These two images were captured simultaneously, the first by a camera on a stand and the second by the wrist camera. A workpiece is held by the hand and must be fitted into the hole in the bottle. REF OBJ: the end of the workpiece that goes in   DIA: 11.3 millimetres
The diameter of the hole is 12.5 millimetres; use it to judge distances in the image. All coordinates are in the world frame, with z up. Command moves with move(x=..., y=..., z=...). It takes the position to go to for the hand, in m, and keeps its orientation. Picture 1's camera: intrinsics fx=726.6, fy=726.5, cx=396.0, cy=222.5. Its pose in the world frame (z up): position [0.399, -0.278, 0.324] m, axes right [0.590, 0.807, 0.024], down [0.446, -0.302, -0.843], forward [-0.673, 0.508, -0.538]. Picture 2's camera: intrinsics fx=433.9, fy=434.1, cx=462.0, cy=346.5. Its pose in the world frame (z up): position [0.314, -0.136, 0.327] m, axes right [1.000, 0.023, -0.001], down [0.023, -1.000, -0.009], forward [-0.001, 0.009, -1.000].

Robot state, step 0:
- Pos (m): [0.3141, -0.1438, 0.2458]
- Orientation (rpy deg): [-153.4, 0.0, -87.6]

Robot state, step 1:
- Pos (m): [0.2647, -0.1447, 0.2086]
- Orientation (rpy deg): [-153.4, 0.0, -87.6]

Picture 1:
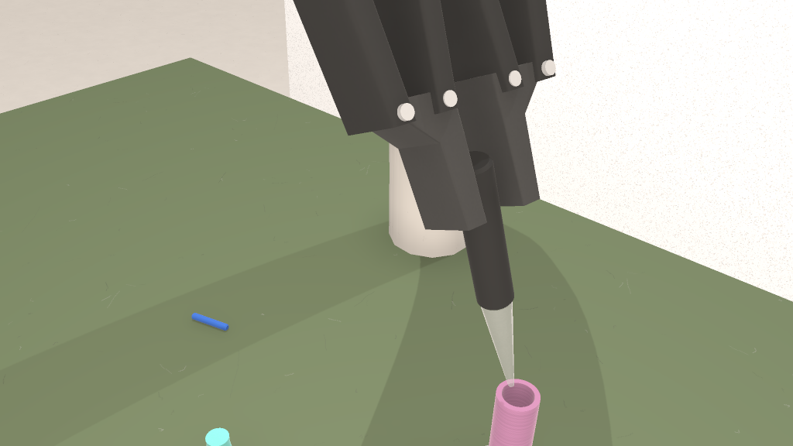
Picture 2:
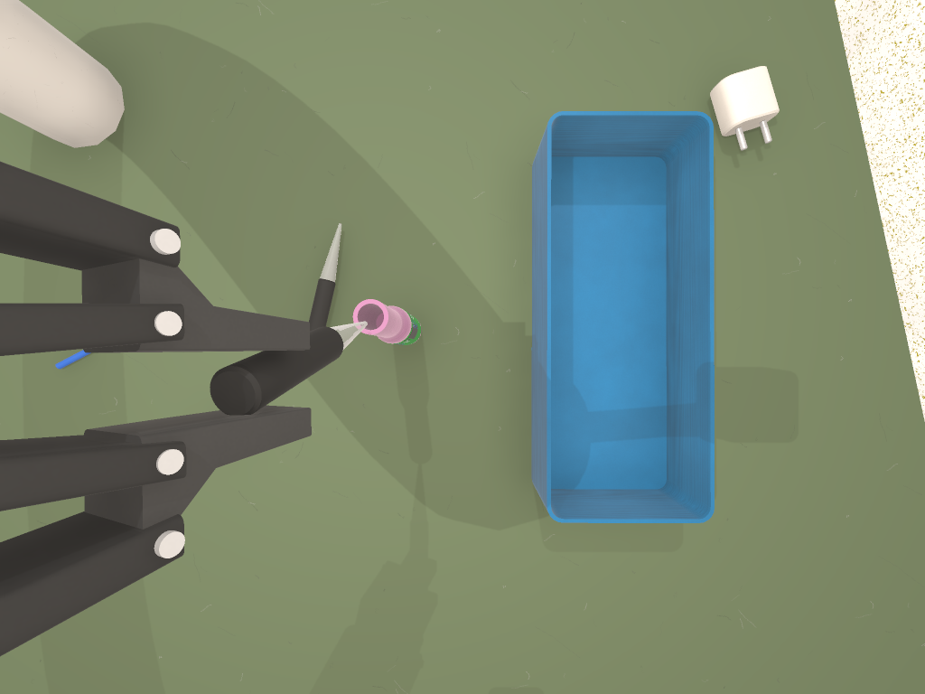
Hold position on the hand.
move(x=0.2647, y=-0.1447, z=0.2086)

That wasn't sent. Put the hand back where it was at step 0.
move(x=0.3141, y=-0.1438, z=0.2458)
